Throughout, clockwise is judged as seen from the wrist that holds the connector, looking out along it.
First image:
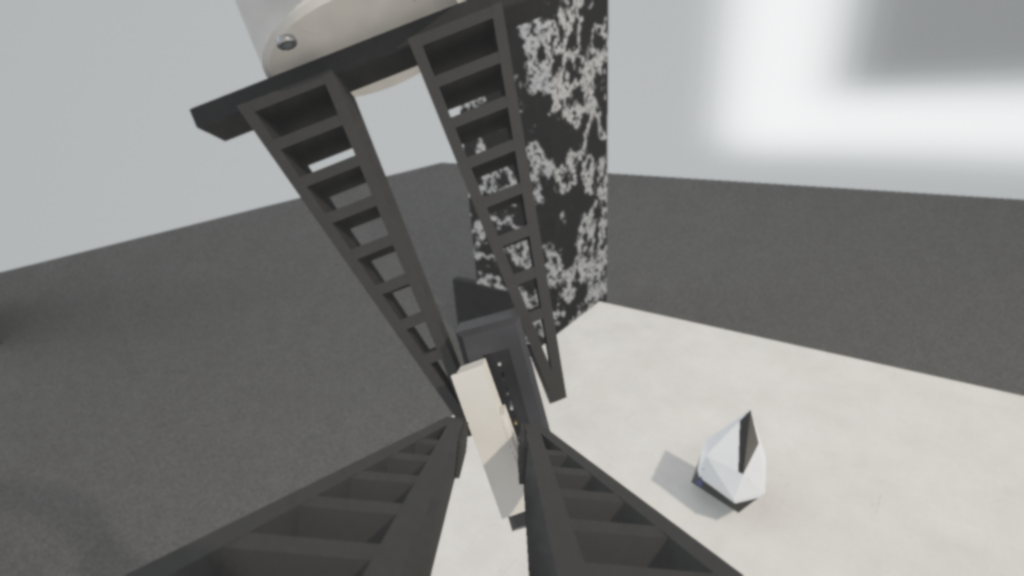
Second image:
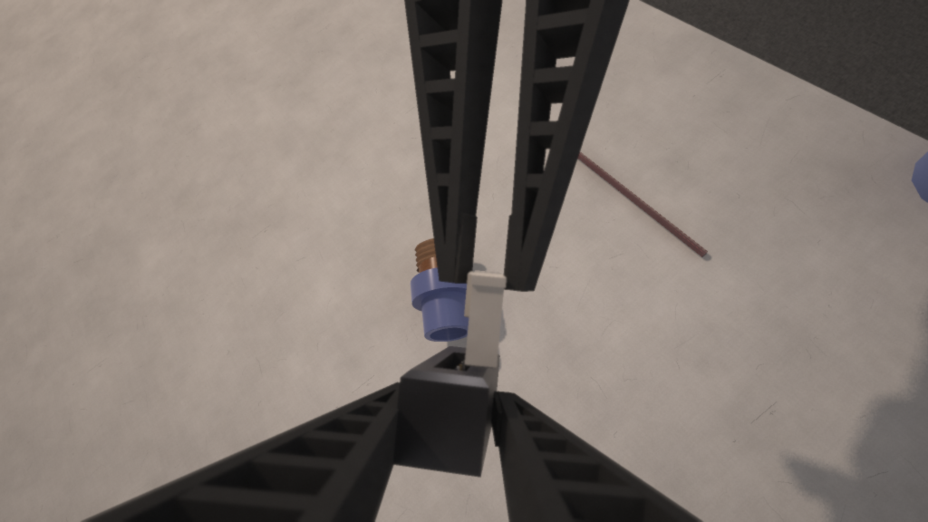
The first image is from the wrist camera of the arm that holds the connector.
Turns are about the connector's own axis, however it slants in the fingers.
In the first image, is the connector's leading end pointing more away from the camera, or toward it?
away

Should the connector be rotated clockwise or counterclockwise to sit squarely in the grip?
clockwise
